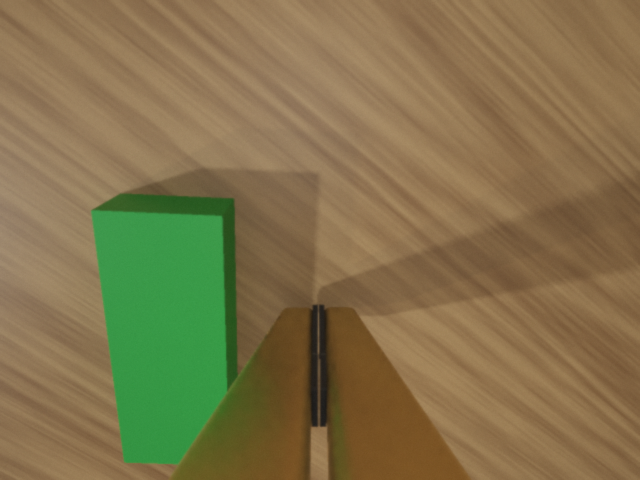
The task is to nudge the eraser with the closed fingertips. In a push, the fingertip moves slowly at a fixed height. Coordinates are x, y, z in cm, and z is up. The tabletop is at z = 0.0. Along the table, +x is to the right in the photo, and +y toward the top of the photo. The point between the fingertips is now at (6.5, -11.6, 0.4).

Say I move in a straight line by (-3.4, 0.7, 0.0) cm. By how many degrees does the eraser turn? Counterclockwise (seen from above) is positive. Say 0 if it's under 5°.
39

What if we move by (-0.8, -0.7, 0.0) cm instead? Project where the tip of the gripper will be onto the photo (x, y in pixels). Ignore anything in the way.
(283, 346)

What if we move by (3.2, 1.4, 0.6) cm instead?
(483, 271)

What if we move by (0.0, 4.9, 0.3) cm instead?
(318, 81)

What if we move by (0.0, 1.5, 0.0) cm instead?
(318, 256)

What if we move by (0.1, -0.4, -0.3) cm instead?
(323, 330)
